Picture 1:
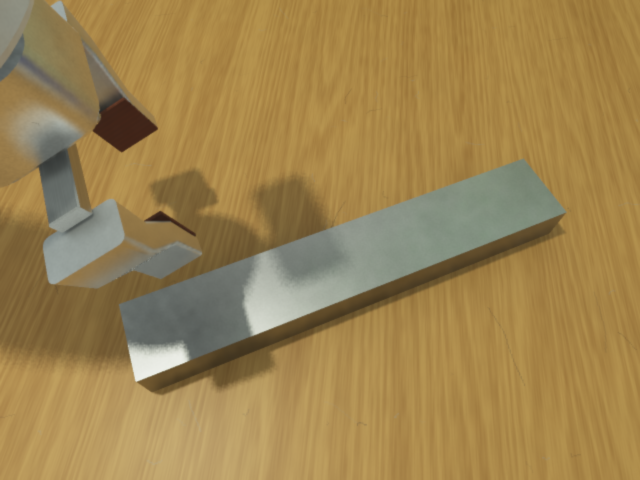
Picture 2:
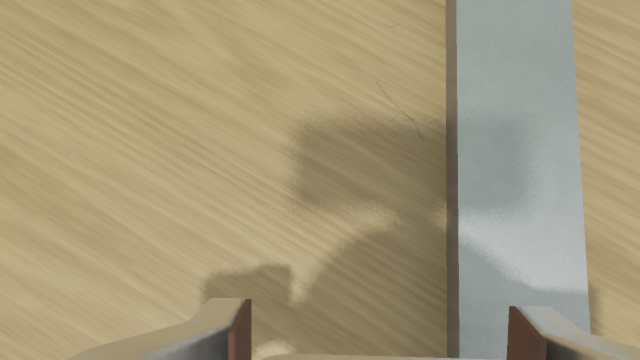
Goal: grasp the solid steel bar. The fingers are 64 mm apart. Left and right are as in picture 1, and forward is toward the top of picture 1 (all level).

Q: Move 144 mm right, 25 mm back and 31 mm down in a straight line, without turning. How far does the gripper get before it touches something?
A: All the way
